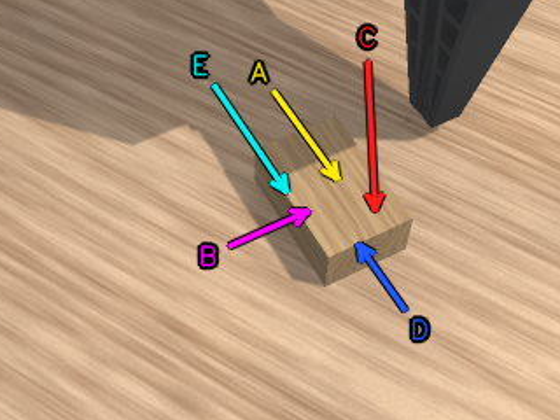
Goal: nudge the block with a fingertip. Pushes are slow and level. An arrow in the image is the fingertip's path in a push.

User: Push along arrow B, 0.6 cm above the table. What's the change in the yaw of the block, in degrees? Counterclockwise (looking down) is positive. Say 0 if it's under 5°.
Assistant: 0
